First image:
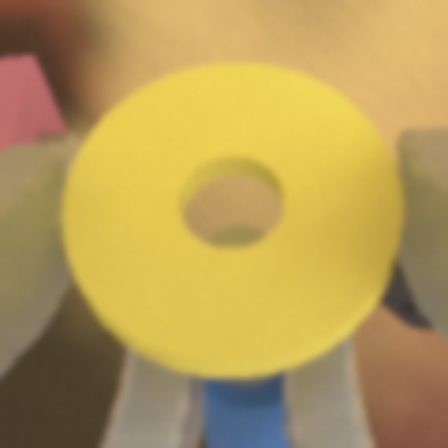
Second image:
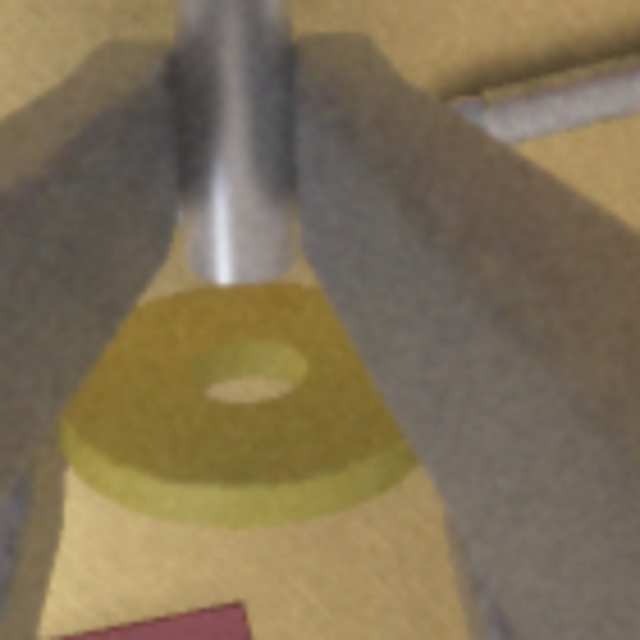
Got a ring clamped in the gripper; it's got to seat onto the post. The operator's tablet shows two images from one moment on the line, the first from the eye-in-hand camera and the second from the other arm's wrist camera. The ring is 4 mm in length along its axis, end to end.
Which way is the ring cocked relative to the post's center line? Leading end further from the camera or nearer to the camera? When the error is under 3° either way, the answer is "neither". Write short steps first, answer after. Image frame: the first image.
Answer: Leading end at (233, 219)
10 mm back along its center line: (229, 175)
If it were straight, that would be at (229, 176)
The difference has a component of 0.5 px further from the camera
At about 8.25 px/mm, that's 0.5 / 8.25 = 0.1 mm
Its rear end leans asin(0.1 / 10) = 1° that way, so its leading end points nearer to the camera
Answer: neither
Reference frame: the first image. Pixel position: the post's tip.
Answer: (238, 264)
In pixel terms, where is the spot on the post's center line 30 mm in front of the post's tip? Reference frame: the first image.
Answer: (224, 136)
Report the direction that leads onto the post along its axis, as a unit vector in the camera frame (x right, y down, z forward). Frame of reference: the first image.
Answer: [0.04, 0.52, 0.85]
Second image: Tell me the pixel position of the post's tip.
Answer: (242, 258)
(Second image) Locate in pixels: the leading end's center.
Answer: (248, 369)
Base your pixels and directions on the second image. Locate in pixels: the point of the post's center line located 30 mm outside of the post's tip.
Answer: (255, 528)
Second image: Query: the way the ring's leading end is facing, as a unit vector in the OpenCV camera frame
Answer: [-0.04, -0.95, -0.30]
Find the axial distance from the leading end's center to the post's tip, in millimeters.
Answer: 11.9
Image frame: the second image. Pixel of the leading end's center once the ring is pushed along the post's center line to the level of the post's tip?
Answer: (242, 257)
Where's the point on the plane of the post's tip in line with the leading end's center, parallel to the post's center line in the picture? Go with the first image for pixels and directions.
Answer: (238, 264)
